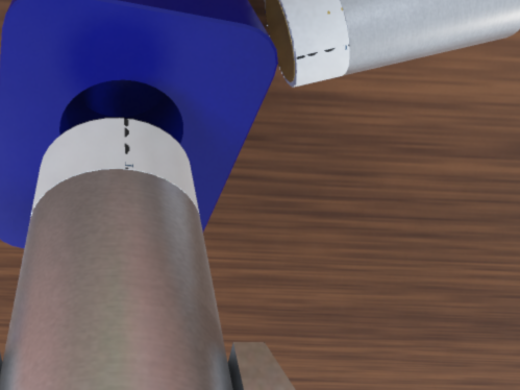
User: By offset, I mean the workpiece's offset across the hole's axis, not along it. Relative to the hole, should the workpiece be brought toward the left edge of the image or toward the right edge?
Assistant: It should be brought toward the right edge.
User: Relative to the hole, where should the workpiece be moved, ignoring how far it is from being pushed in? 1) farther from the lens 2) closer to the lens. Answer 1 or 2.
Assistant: 1
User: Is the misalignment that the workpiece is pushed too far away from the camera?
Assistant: No
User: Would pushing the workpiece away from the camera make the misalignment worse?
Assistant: No
